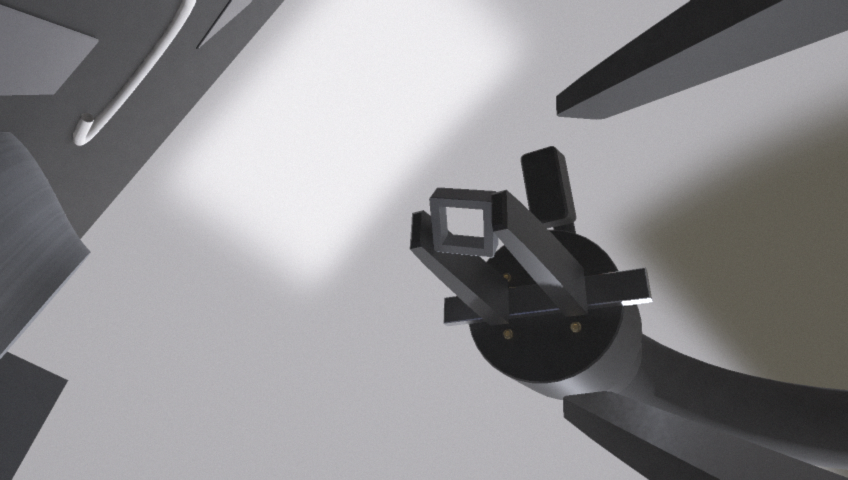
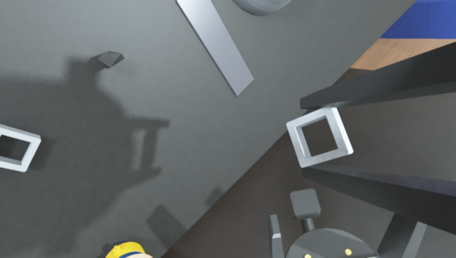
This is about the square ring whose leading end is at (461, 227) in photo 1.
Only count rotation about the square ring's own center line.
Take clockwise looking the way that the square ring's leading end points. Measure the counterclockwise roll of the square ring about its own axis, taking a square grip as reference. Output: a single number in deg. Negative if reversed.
19

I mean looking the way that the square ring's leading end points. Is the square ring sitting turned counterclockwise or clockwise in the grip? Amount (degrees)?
Counterclockwise, 19°
